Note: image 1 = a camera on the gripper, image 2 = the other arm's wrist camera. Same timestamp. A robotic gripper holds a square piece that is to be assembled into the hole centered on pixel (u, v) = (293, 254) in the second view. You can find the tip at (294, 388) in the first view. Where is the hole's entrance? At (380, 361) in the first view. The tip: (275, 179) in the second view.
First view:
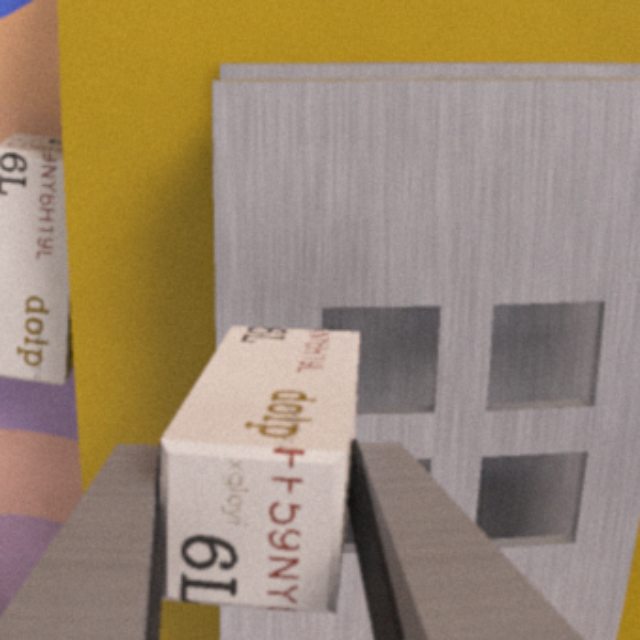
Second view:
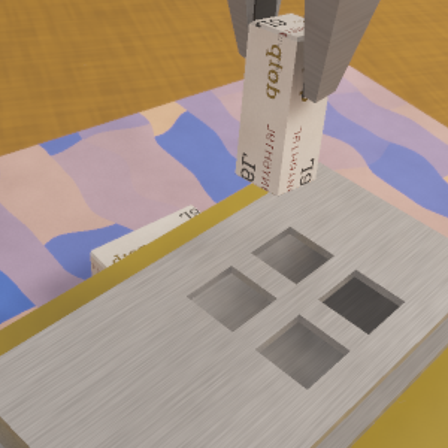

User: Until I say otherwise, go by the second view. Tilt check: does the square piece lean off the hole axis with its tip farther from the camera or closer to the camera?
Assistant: closer

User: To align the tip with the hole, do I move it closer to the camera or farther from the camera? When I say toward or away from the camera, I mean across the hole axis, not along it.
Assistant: closer

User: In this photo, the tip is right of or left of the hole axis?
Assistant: left
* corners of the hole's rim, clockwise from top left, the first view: (322, 307), (441, 305), (434, 413), (320, 414)
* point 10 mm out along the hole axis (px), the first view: (385, 387)
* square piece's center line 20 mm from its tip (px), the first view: (279, 435)
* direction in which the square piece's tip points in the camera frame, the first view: [0.17, -0.03, 0.99]
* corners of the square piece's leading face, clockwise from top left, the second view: (239, 176), (273, 162), (310, 181), (277, 196)
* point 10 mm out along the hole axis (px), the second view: (296, 230)
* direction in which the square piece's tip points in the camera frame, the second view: [-0.12, 0.86, 0.49]
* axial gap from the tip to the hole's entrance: 19.4 mm
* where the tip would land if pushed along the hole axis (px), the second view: (269, 226)
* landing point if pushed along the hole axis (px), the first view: (292, 337)
